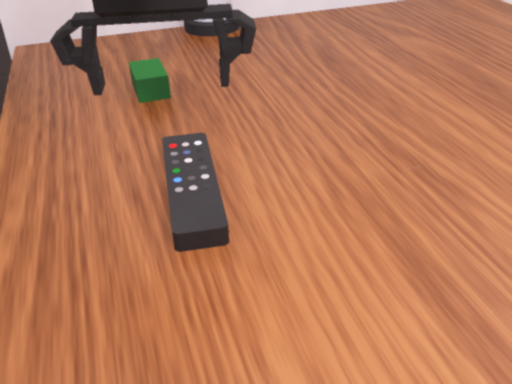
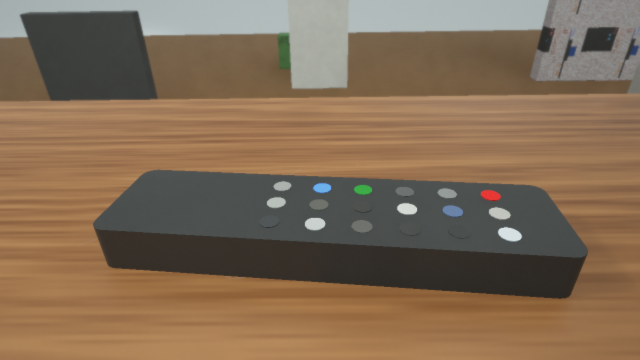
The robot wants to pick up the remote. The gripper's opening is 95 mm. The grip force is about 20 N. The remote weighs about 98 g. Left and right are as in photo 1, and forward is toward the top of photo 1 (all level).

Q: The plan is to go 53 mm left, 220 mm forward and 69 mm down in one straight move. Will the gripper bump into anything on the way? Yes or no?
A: No
